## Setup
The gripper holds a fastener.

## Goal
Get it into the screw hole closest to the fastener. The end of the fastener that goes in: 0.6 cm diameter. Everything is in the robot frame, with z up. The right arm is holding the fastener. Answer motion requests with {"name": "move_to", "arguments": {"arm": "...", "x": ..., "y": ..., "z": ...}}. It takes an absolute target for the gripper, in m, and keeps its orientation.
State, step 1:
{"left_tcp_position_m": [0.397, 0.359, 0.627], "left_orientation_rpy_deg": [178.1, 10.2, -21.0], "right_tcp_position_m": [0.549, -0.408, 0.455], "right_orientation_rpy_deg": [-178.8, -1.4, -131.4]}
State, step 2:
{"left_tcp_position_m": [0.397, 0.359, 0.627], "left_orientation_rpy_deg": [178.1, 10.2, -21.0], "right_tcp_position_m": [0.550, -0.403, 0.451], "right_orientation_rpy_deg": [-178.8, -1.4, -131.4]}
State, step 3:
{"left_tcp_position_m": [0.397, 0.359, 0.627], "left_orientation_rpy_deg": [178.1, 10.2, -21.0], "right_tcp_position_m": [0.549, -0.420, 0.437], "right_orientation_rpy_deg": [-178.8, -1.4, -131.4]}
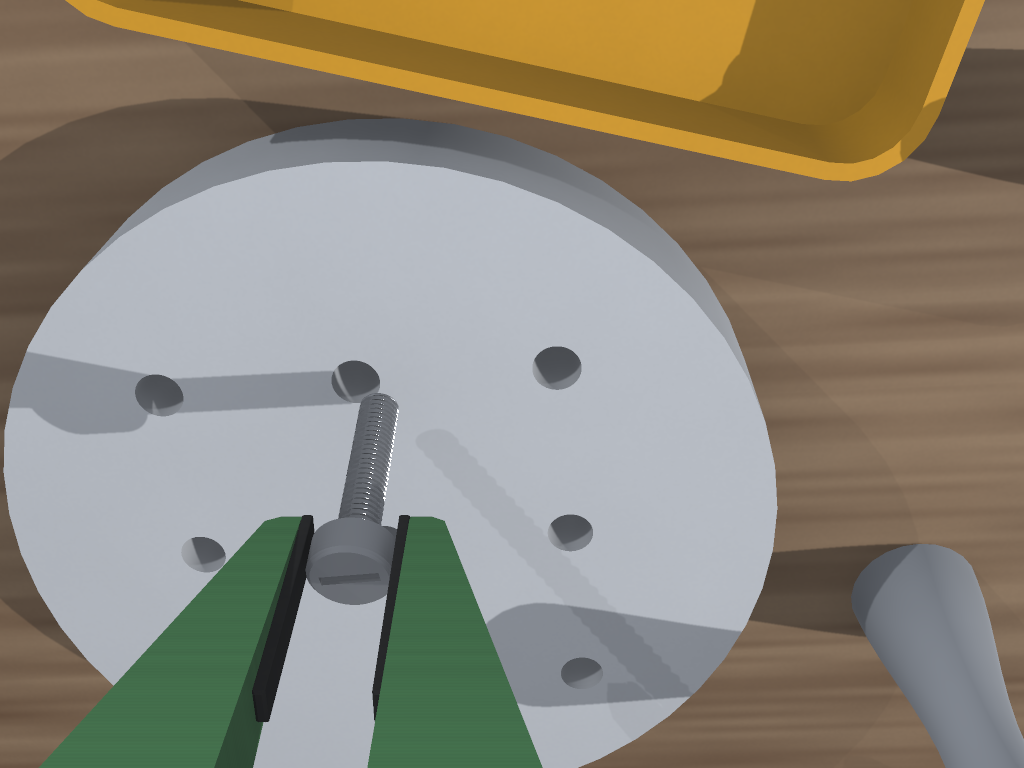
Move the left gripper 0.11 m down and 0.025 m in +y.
{"name": "move_to", "arguments": {"arm": "left", "x": 0.397, "y": 0.384, "z": 0.517}}

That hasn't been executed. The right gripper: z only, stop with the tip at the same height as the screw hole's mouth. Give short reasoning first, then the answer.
Now at [0.549, -0.420, 0.437]
Move by [0.000, 0.000, -0.005]
x: 0.549 + 0.000 = 0.549
y: -0.420 + 0.000 = -0.420
z: 0.437 - 0.005 = 0.432
Final answer: {"name": "move_to", "arguments": {"arm": "right", "x": 0.549, "y": -0.420, "z": 0.432}}

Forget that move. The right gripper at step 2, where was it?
[0.550, -0.403, 0.451]
